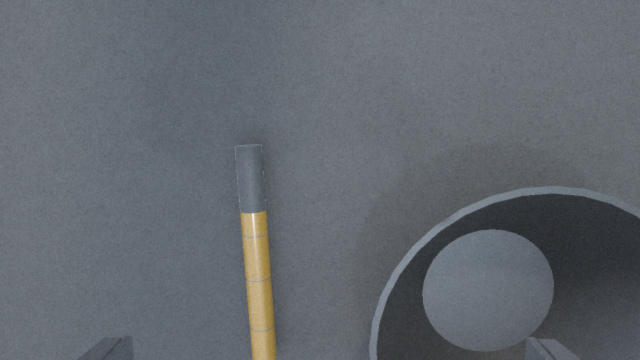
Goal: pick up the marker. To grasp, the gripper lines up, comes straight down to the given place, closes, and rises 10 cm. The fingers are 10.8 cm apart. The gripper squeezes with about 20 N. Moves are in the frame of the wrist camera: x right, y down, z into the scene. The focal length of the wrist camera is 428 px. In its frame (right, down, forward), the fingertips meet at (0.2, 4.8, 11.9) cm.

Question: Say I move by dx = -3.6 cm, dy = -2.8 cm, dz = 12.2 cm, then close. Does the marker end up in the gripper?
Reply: No.

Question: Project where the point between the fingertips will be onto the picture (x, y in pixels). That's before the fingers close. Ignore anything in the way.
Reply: (260, 215)

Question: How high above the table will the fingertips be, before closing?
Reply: 3.2 cm
